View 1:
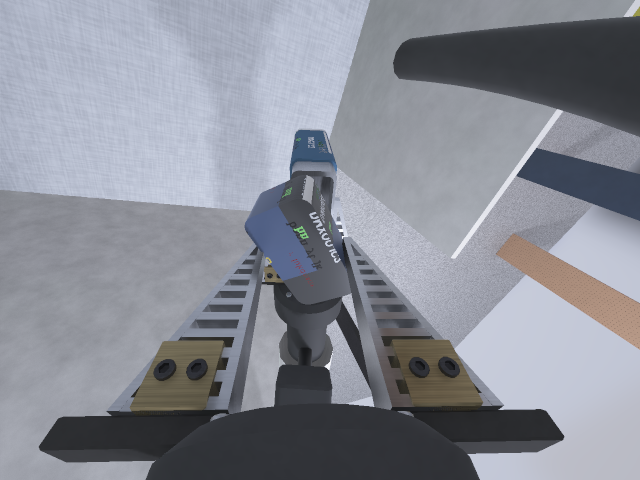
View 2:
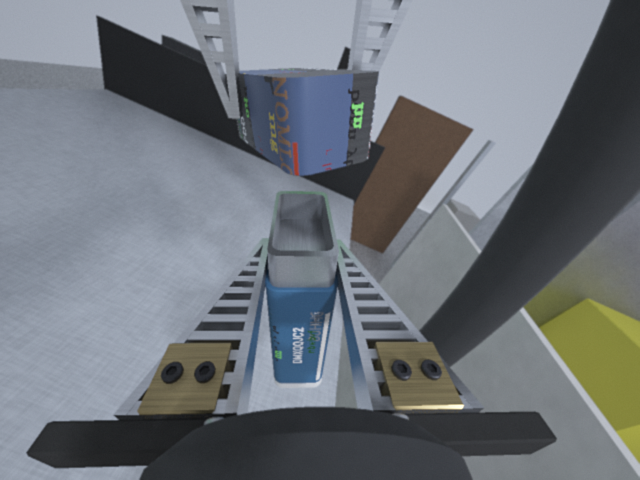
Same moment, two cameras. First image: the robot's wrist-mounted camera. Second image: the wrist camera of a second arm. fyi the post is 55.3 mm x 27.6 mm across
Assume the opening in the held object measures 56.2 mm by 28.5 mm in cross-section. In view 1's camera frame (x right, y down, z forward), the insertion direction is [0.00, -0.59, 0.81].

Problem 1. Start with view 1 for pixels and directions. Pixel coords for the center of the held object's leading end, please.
(307, 230)
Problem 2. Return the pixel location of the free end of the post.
(312, 211)
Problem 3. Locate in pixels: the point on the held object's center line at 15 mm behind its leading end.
(305, 247)
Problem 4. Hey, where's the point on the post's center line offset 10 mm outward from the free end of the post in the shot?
(312, 219)
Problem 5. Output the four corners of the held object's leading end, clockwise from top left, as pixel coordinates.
(253, 196), (310, 170), (353, 260), (305, 274)
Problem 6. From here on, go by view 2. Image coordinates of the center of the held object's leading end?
(295, 145)
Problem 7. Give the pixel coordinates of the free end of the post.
(302, 217)
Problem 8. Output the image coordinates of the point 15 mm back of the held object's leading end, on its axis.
(293, 103)
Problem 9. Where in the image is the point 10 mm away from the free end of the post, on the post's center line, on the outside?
(303, 197)
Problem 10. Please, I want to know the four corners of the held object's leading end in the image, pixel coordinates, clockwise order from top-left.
(237, 135), (296, 126), (375, 159), (293, 179)
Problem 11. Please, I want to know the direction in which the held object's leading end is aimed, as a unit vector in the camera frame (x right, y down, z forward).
[0.03, 0.79, 0.61]
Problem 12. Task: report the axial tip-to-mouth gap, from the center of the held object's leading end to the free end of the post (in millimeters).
30.4
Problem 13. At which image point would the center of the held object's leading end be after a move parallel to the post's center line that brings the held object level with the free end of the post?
(294, 211)
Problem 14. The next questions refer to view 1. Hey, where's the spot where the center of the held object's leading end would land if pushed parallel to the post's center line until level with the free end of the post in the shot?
(307, 204)
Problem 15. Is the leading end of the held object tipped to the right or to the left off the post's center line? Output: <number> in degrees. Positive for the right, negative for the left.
4
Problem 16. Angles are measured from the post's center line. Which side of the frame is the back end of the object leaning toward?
Left
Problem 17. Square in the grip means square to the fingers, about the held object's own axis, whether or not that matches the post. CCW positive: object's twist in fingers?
+27°
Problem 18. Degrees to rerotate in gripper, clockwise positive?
+27°
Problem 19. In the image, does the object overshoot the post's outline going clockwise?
No.
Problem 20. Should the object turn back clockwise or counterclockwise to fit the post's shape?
clockwise
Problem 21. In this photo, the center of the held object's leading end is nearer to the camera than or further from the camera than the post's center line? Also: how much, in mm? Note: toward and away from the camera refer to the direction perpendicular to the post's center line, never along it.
5.7 mm nearer
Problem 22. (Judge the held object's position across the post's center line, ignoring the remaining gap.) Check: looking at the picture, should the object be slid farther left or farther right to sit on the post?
Farther right
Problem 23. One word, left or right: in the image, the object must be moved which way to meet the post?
right
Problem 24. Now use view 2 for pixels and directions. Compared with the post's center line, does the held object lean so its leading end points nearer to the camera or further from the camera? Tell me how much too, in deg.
1° further
